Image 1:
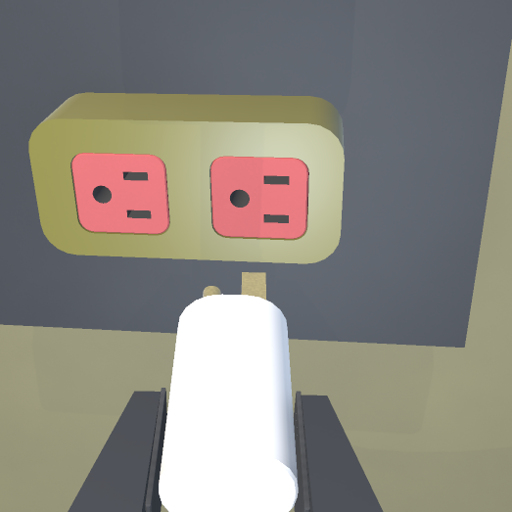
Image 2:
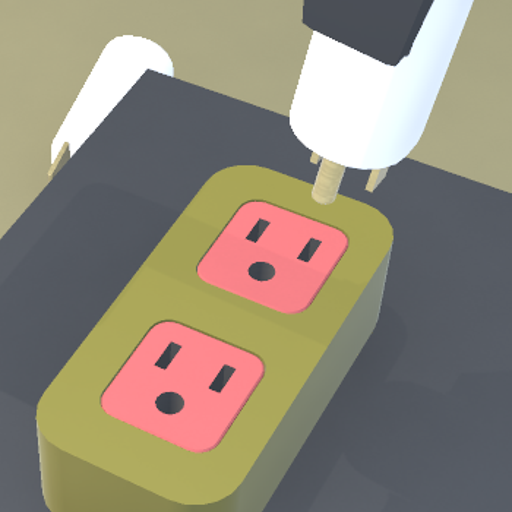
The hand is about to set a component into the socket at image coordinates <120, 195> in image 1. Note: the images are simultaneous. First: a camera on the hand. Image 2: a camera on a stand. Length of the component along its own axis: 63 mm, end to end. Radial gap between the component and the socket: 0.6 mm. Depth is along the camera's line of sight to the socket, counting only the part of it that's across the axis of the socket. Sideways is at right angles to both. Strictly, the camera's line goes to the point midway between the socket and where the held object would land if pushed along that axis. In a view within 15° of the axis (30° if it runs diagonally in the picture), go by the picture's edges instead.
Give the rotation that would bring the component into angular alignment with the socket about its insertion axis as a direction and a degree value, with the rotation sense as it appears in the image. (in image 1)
anticlockwise 3 deg
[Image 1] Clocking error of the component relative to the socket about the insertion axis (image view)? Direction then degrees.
CW 3 deg
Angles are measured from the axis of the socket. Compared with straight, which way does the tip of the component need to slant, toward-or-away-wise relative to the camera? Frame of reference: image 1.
Away from the camera
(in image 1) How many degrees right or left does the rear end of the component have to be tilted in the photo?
8° left.
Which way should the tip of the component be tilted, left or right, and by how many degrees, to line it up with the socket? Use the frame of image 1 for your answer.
Right, 8 degrees
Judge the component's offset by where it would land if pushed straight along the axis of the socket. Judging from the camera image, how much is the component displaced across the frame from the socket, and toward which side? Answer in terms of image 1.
40 mm toward the right
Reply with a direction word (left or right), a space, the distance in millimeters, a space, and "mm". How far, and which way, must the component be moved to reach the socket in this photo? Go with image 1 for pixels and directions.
left 40 mm
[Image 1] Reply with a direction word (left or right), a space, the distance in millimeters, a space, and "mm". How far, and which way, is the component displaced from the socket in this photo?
right 40 mm
